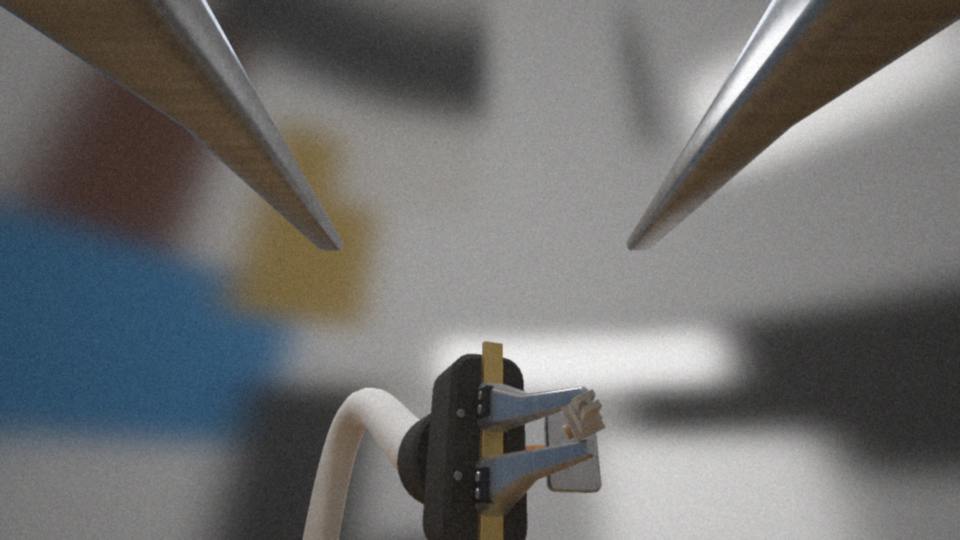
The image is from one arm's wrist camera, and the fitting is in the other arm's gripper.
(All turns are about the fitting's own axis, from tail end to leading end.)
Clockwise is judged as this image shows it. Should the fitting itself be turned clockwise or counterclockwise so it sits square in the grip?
Clockwise

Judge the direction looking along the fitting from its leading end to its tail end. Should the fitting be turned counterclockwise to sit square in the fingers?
No

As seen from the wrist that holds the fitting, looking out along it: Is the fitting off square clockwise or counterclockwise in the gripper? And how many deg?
Clockwise, 25 degrees

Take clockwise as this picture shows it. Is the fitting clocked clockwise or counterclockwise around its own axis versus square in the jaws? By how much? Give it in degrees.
Counterclockwise, 25 degrees
